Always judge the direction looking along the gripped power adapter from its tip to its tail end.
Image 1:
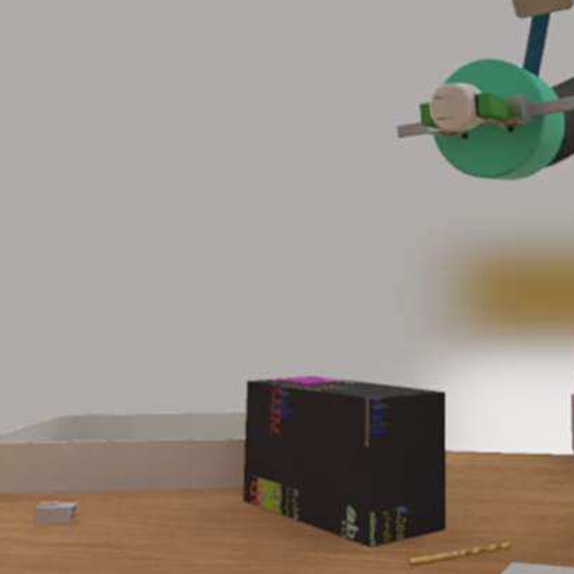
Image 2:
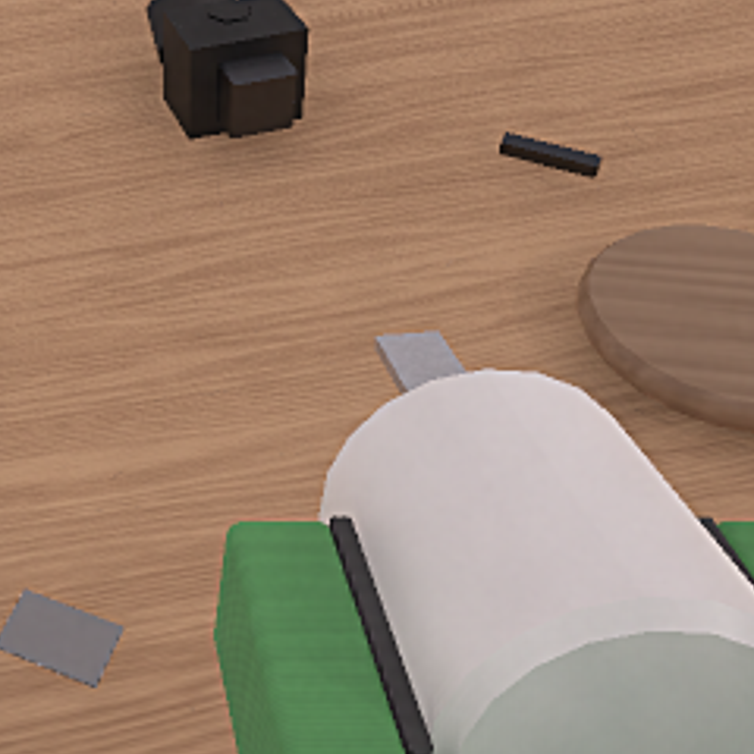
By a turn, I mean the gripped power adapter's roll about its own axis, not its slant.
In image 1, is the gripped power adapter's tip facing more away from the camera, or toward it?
toward
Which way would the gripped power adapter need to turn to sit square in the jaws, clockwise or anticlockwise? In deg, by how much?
anticlockwise, 5°
